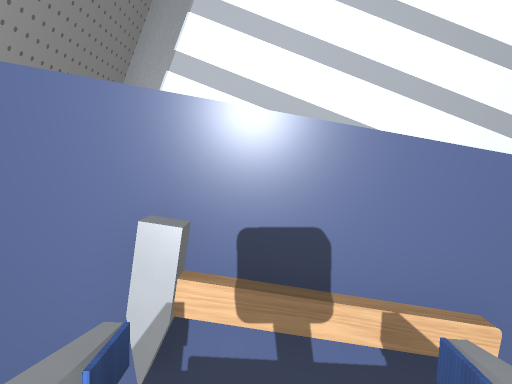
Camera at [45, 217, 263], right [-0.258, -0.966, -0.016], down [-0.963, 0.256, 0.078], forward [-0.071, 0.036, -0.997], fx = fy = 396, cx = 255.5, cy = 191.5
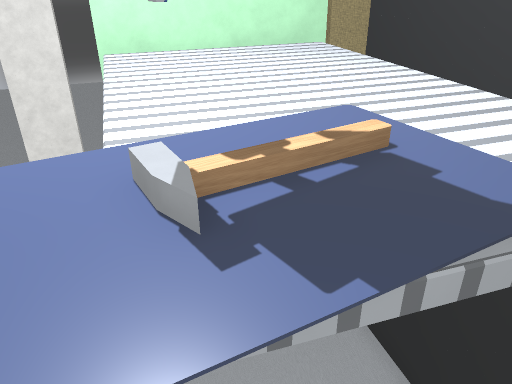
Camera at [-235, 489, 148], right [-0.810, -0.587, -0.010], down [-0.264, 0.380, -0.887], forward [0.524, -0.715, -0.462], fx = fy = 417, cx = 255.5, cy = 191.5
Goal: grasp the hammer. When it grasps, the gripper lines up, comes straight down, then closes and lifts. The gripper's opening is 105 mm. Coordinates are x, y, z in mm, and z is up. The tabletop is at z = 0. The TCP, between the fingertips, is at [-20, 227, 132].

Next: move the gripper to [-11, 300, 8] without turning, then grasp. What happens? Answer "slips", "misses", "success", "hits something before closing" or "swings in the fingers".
hits something before closing
